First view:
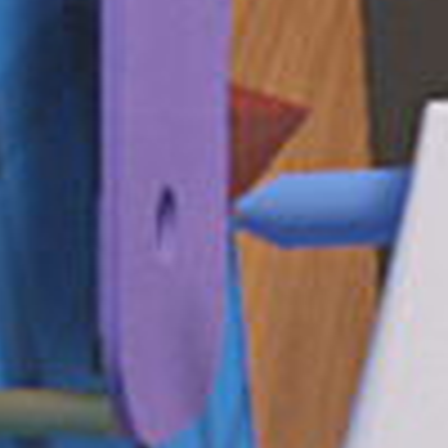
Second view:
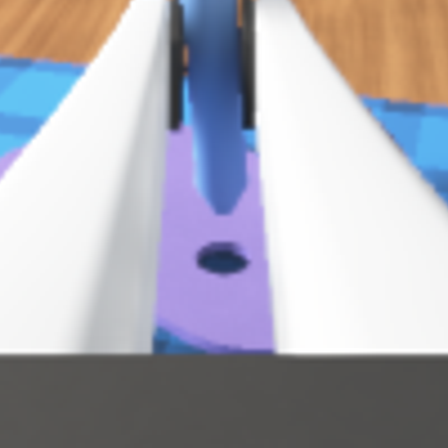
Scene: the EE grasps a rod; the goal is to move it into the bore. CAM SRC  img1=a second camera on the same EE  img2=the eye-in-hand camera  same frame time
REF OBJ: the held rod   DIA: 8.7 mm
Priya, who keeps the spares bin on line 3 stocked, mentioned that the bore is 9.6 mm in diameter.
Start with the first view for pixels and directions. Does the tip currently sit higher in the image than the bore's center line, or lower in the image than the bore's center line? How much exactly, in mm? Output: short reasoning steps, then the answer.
Tip at [237, 215], bore at [166, 225]
Gap along the axis ≈ 7.8 mm
Pushed straight in, it lands at [170, 214]
Its miss has a component of 11.6 px up in the image
Scale that way ≈ 8.64 px/mm
Offset = 11.6 / 8.64 = 1.3 mm
So: higher, 1.3 mm
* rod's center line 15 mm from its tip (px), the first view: [365, 208]
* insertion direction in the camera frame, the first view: [-1.00, -0.01, 0.02]
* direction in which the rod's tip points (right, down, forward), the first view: [-1.00, 0.05, 0.04]
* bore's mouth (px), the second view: [223, 257]
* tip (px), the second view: [223, 211]
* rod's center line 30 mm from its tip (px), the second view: [212, 44]
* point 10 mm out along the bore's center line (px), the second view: [223, 206]
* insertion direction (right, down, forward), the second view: [0.01, 0.94, 0.35]
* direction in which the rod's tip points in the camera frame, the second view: [0.07, 0.94, 0.32]
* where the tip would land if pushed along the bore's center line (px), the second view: [223, 250]
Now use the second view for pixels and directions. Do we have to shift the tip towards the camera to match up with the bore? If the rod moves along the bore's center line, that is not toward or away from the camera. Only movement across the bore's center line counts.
yes
